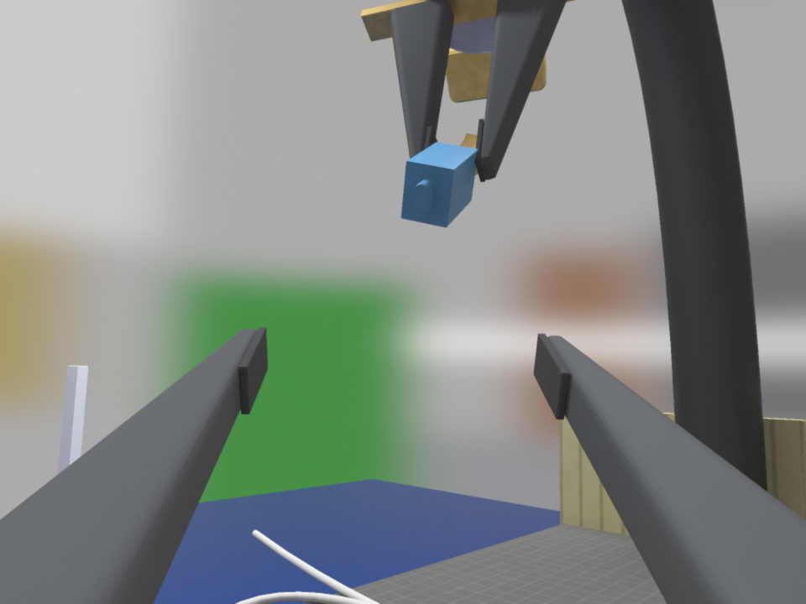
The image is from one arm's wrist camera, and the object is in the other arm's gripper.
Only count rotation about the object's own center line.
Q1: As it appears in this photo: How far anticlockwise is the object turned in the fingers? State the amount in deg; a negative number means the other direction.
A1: -16.3
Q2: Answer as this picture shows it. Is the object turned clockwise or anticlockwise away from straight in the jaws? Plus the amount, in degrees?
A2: clockwise, 16.3°
